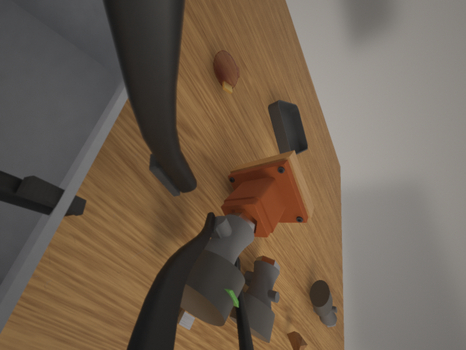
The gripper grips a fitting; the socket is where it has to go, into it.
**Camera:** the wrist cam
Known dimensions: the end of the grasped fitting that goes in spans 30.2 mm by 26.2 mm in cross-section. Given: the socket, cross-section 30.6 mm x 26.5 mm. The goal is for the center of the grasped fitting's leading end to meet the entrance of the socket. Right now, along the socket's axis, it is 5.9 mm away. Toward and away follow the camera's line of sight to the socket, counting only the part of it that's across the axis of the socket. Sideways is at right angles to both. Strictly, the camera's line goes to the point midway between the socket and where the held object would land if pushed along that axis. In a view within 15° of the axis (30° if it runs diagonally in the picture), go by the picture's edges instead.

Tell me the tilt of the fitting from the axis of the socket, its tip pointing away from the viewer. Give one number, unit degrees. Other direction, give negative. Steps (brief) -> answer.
If it were straight, the fitting would be seen about 52° from end-on
It's seen about 51° from end-on
Its back end leans 52 - 51 = 1° toward the viewer, so its tip points away from the viewer
Final answer: 1

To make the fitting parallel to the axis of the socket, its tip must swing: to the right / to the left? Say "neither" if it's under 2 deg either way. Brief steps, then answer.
Tip at [241, 224]
50 mm back along its center line: [206, 271]
If it were straight, that would be at [205, 271]
The difference has a component of 1.0 px to the right
At about 1.51 px/mm, that's 1.0 / 1.51 = 0.7 mm
Its back end leans asin(0.7 / 50) = 1° that way, so its tip points to the left
Final answer: neither

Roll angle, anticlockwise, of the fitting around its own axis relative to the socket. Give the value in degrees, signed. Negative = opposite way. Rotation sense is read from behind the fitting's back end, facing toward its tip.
-1
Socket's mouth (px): [243, 221]
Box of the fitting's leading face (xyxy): [229, 212, 254, 235]
